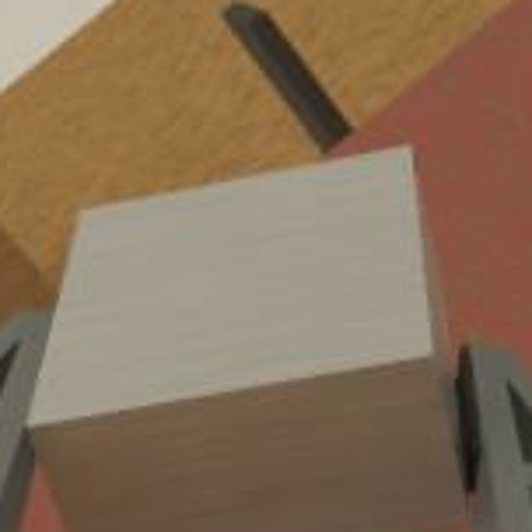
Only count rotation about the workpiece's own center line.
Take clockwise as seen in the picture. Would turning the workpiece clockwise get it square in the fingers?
yes
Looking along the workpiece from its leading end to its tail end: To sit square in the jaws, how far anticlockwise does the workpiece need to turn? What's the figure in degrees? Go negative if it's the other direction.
+17
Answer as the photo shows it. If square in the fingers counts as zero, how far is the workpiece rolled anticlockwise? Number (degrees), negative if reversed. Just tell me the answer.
+17
